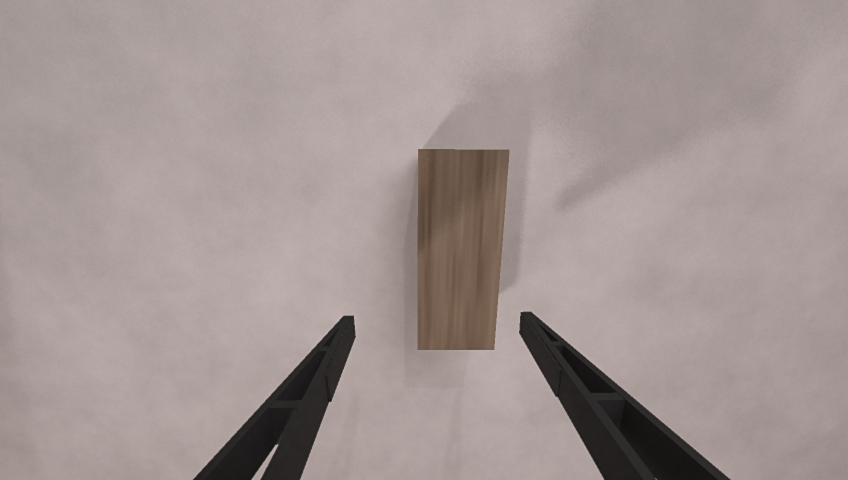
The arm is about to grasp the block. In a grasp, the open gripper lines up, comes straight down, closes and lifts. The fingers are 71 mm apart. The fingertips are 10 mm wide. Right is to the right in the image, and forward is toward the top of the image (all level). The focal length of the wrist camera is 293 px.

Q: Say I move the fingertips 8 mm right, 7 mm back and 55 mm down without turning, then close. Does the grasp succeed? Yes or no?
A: Yes

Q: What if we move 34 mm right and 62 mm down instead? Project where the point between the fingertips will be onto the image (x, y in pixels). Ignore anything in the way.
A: [485, 272]

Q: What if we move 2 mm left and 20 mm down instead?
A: [430, 303]
